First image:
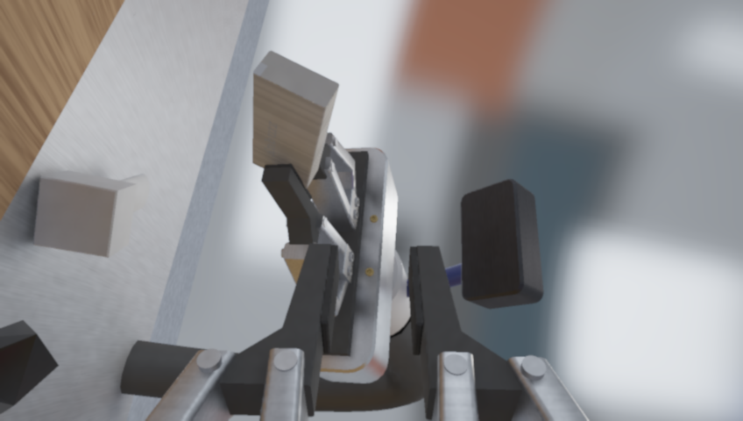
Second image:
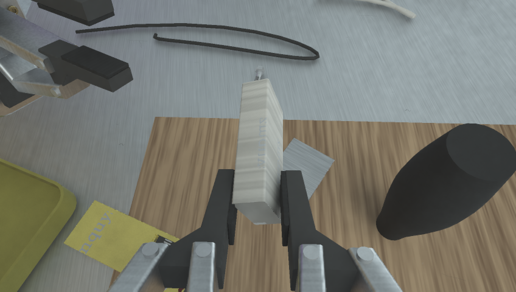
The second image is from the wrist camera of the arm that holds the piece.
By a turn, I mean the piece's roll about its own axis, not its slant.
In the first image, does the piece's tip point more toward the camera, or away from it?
toward

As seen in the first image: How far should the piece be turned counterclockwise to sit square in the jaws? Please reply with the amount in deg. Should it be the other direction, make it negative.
18

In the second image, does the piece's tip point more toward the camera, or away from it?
away
